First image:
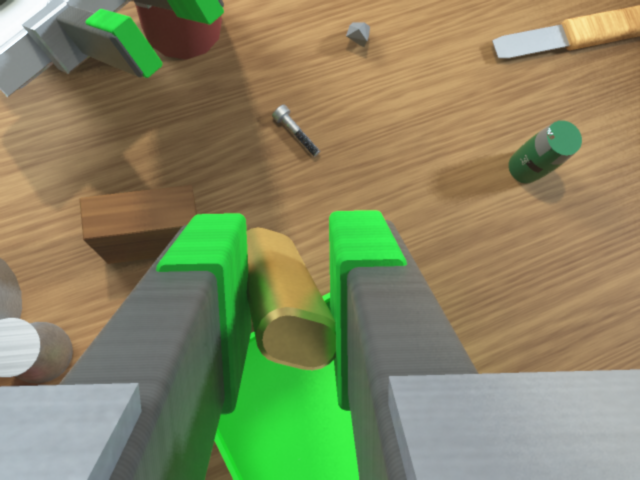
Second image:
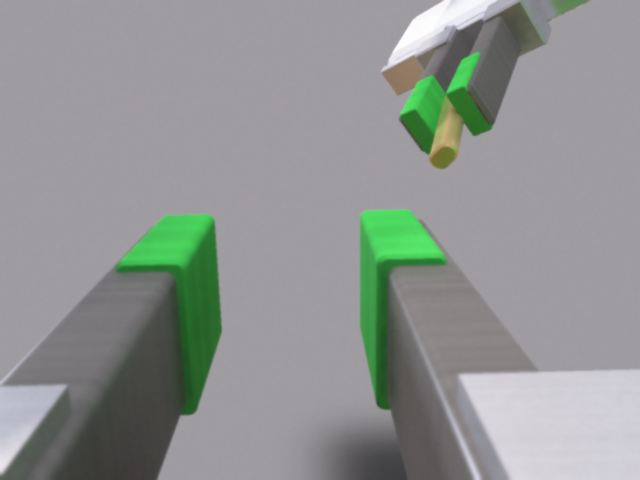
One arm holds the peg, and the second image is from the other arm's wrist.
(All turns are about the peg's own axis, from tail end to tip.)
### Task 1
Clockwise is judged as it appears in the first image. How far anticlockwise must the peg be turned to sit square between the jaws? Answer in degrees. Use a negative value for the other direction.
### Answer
+21
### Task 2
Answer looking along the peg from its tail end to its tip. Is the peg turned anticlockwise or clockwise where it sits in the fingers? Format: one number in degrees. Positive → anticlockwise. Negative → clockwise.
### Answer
-21
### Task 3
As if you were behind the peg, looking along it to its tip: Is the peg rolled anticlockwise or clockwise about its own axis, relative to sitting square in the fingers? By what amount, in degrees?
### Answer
Clockwise, 21°
